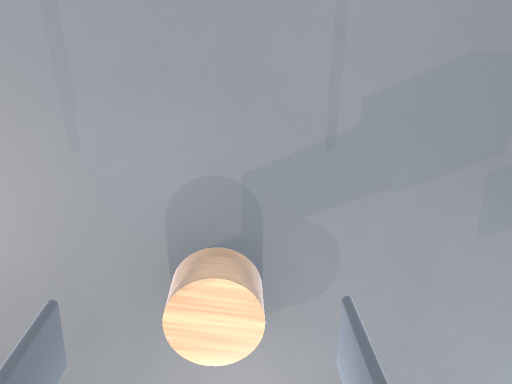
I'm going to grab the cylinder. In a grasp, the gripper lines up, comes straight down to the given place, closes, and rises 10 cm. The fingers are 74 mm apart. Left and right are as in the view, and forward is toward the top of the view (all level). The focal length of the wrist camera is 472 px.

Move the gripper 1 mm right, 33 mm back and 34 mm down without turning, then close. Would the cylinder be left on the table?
Yes.

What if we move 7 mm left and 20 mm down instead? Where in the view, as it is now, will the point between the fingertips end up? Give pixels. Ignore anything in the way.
[185, 293]
